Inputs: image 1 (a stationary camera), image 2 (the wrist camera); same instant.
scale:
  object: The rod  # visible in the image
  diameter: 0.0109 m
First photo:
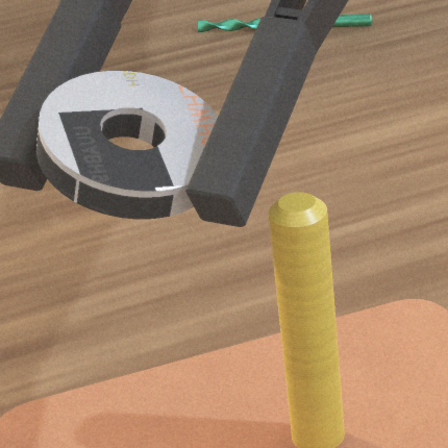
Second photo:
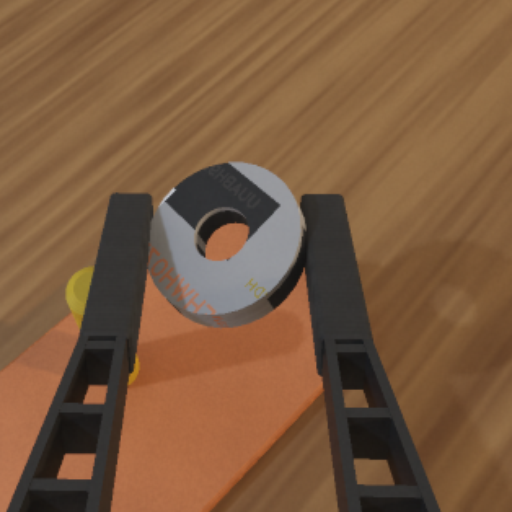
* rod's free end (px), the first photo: (296, 201)
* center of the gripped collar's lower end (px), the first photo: (129, 158)
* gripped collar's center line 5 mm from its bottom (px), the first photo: (132, 137)
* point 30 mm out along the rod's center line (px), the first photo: (283, 54)
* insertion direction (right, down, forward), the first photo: [0.03, 0.81, 0.59]
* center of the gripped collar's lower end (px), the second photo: (231, 248)
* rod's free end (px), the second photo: (89, 287)
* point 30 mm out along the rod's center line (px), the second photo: (66, 225)
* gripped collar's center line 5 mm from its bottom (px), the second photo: (224, 238)
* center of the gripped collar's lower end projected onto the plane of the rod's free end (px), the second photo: (231, 262)
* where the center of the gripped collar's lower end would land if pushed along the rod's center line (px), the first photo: (134, 191)

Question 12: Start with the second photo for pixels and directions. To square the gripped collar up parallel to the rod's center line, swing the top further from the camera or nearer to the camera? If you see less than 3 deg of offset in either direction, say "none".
nearer

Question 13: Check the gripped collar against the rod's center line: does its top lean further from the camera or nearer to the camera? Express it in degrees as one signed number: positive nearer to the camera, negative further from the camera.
-7
